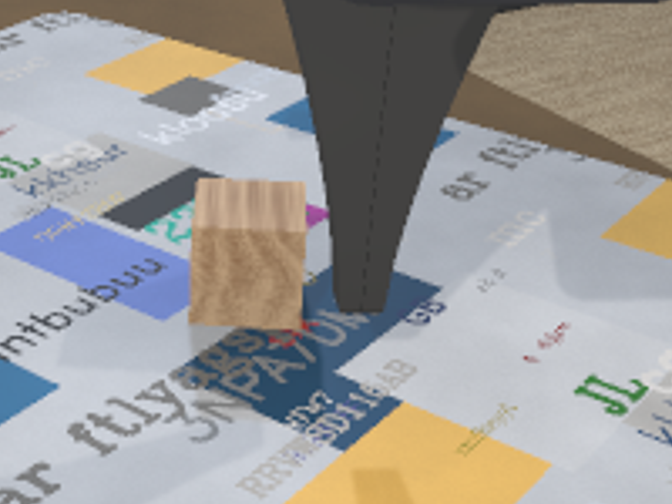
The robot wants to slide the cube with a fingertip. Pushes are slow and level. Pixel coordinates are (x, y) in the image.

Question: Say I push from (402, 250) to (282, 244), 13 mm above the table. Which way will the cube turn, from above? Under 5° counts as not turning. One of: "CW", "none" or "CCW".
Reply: CCW
